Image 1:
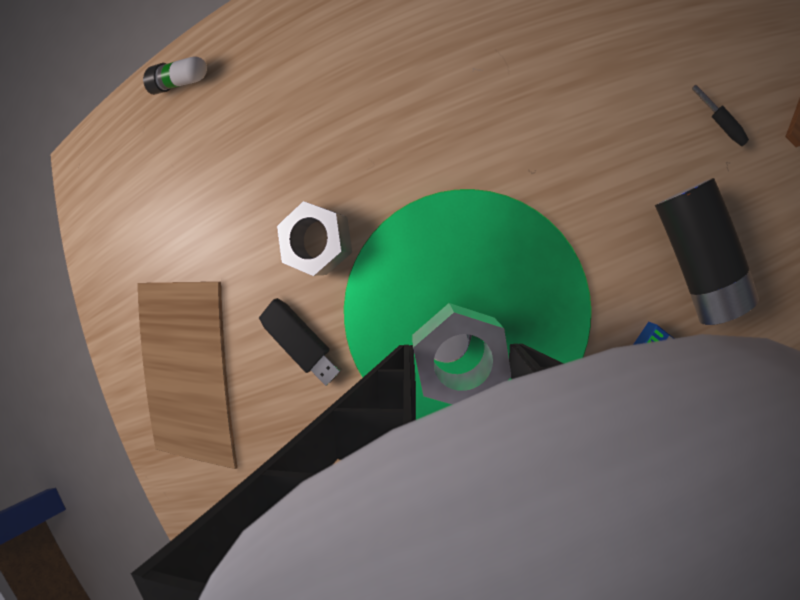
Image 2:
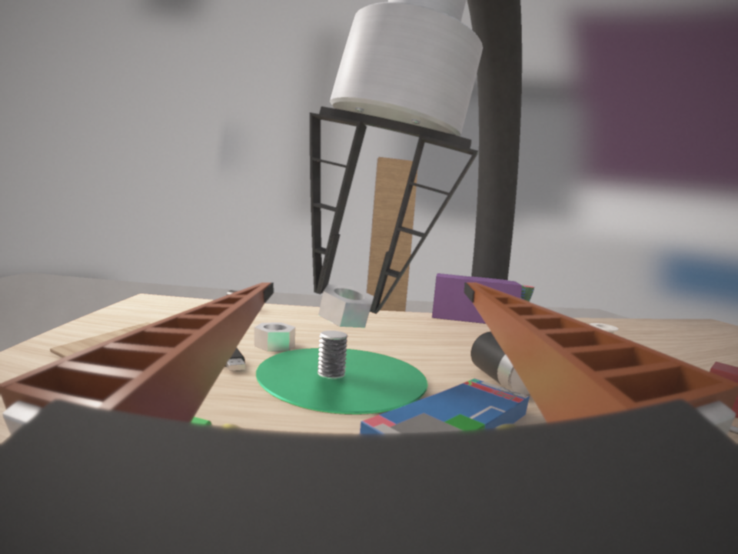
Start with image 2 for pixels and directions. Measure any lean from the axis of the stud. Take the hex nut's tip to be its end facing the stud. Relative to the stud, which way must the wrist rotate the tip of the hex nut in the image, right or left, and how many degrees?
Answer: Right, 9 degrees

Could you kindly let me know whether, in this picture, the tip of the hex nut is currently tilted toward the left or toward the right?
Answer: The tip is tilted toward the left.

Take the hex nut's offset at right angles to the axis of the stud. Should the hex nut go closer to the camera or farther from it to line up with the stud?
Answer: Farther

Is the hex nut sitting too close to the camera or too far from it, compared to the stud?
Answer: Too close

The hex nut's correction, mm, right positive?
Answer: -5.6 mm

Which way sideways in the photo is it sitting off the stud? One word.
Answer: right

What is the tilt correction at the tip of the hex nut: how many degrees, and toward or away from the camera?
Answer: 9° toward the camera

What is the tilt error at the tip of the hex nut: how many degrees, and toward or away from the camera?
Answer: 9° away from the camera
